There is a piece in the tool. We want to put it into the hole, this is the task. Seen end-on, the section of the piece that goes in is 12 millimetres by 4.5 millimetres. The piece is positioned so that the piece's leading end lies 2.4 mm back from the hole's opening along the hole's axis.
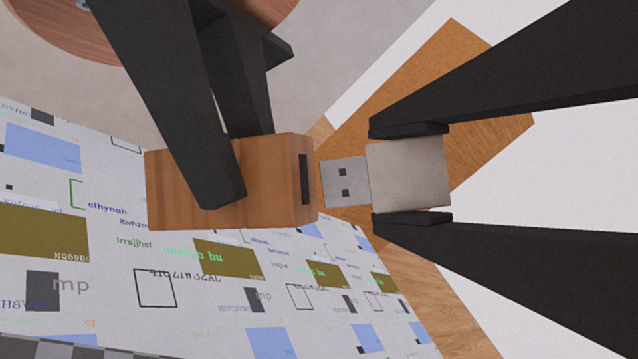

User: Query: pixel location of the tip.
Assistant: x=323, y=184
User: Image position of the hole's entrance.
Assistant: x=304, y=179
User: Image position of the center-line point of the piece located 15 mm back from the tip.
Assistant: x=382, y=177
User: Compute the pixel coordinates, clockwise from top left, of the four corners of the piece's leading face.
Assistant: x=318, y=161, x=322, y=161, x=328, y=206, x=324, y=209
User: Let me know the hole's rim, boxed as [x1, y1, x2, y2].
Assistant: [298, 153, 310, 205]
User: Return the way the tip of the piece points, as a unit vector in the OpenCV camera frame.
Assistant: [-0.96, 0.13, 0.23]
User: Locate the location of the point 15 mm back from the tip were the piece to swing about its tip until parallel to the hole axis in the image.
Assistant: x=381, y=180
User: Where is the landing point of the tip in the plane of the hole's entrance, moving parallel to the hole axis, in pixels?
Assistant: x=314, y=185
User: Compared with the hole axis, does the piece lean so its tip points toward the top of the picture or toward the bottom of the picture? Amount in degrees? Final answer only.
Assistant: 3° down
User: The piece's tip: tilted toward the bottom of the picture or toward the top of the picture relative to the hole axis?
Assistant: down
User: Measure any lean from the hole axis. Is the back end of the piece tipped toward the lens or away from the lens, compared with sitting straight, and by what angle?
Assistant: Away from the lens, 9°
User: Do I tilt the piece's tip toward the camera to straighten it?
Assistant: No.
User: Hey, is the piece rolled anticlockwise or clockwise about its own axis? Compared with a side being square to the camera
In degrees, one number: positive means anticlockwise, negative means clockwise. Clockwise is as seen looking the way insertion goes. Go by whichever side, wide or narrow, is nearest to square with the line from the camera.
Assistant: +4
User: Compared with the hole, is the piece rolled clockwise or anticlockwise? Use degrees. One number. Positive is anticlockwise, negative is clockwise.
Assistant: +5
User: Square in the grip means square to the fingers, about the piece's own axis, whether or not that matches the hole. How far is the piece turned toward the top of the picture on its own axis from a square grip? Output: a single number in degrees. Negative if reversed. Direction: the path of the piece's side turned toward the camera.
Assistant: -4
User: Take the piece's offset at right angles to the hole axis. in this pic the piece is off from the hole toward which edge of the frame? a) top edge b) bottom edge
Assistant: b
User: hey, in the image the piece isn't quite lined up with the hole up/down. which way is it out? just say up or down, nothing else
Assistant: down
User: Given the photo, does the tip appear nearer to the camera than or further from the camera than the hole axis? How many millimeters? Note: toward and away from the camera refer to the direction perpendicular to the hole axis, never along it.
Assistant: 6 mm further
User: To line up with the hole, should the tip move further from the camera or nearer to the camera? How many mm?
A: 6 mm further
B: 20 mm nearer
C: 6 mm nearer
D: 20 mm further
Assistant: C
